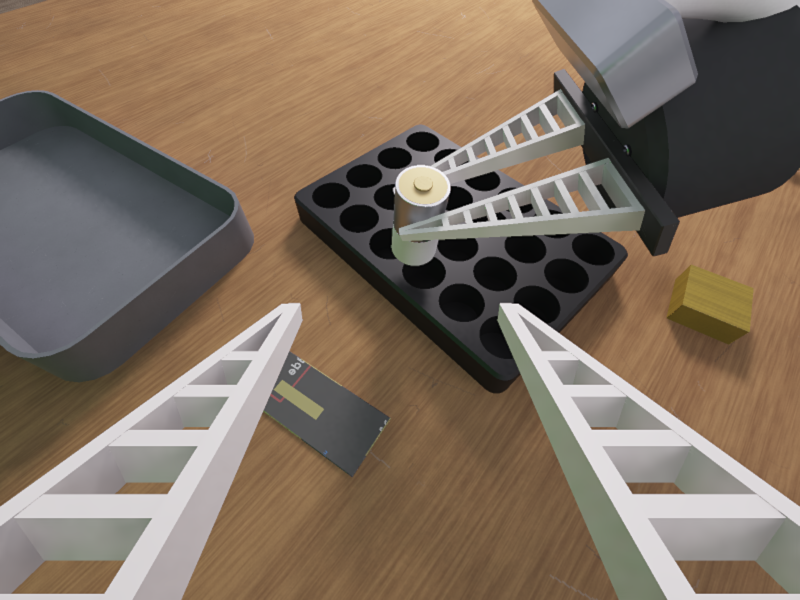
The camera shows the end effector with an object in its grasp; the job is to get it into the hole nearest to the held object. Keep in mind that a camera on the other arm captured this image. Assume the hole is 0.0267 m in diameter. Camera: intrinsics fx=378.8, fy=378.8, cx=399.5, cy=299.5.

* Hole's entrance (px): [424, 271]
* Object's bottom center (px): [413, 247]
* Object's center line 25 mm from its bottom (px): [417, 219]
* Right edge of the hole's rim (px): [445, 272]
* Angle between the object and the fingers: 70°
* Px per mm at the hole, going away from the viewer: 1.3
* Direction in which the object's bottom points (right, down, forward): [-0.06, 0.46, 0.89]
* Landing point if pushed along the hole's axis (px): [412, 262]
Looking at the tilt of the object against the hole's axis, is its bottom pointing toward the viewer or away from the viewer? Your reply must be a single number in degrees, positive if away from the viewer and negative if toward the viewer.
5
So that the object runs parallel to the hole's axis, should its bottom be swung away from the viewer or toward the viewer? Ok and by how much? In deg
5° toward
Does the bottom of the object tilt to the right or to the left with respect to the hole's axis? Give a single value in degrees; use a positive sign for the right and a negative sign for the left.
-3
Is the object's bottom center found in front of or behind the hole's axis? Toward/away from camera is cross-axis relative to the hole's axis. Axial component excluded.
Behind
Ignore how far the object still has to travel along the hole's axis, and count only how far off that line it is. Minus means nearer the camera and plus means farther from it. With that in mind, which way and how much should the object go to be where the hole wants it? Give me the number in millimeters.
-5.7 mm
